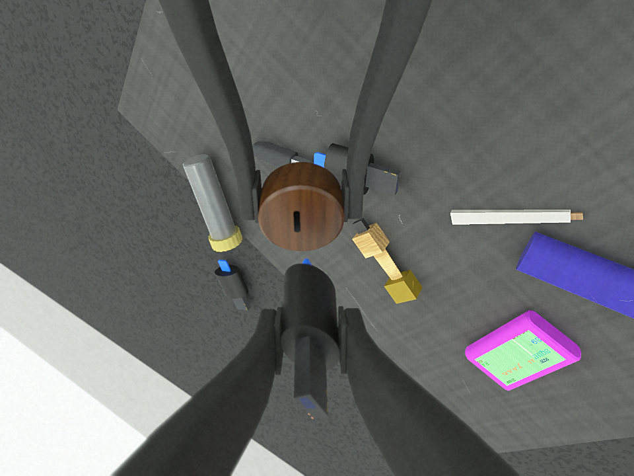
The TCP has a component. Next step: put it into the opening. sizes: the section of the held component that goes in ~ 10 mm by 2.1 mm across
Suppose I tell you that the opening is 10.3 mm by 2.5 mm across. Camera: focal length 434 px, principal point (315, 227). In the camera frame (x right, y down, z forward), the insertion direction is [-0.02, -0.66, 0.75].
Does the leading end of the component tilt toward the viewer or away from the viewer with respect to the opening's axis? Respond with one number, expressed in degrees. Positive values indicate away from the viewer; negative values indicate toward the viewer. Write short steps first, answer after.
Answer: Leading end at (310, 265)
50 mm back along its center line: (311, 394)
If it were straight, that would be at (311, 394)
The difference has a component of 0.0 px toward the viewer
At about 1.77 px/mm, that's 0.0 / 1.77 = 0.0 mm
Its rear end leans asin(0.0 / 50) = 0° that way
Answer: 0
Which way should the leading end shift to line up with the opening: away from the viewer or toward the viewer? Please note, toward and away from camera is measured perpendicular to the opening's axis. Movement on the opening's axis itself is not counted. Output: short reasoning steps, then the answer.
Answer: Leading end at (310, 265), opening at (296, 221)
Gap along the axis ≈ 11.1 mm
Pushed straight in, it lands at (309, 244)
Its miss has a component of 23.0 px away from the viewer
Scale that way ≈ 1.97 px/mm
Offset = 23.0 / 1.97 = 11.7 mm
Answer: Toward
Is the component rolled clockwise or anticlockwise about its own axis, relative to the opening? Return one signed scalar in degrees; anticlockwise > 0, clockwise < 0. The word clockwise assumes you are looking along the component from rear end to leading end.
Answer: 22
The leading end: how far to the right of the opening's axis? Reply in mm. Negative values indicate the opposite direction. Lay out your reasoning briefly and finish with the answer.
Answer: Leading end at (310, 265), opening at (296, 221)
Gap along the axis ≈ 11.1 mm
Pushed straight in, it lands at (309, 244)
Its miss has a component of 12.9 px to the right
Scale that way ≈ 2.65 px/mm
Offset = 12.9 / 2.65 = 4.9 mm
Answer: 4.9
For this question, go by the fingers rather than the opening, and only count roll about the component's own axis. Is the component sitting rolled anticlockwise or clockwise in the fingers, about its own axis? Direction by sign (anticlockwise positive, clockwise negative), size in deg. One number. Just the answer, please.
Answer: 22
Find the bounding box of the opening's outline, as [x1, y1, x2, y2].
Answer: [293, 210, 300, 232]
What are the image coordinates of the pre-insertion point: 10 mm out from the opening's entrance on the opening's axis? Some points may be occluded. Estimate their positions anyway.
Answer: (296, 240)
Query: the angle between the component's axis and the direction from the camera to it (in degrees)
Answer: 46 deg
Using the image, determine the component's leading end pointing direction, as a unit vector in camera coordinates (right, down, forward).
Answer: [-0.02, -0.66, 0.75]
